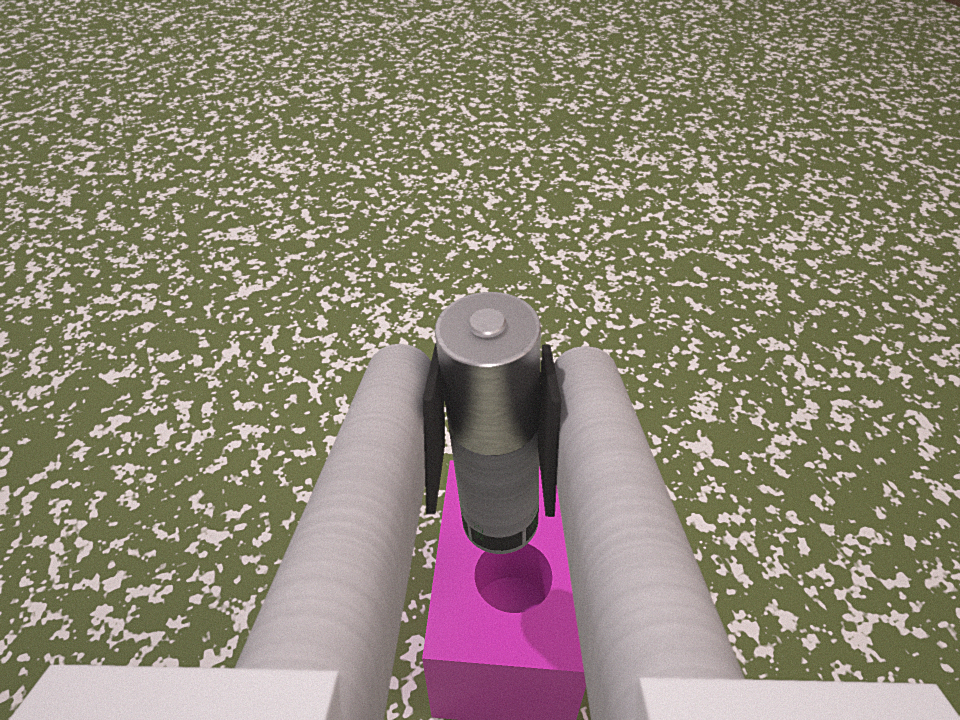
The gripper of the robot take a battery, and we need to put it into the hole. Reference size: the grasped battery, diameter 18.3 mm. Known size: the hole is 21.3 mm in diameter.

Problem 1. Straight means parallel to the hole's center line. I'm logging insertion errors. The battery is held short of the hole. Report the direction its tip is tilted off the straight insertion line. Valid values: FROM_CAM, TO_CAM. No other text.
FROM_CAM
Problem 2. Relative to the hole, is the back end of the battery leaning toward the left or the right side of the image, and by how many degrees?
Toward the left side, 3 degrees
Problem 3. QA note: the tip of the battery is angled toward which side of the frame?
Right
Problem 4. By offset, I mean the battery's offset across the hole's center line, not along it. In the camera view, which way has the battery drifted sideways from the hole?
To the left
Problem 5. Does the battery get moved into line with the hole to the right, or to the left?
right
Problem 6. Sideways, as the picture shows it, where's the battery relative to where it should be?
Too far left
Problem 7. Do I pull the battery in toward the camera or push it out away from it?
Push it out away from the camera, 1 mm.
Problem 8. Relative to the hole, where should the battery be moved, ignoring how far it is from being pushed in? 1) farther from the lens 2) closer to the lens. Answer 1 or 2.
1
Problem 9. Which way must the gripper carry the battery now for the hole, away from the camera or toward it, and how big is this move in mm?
Away from the camera, 1 mm.
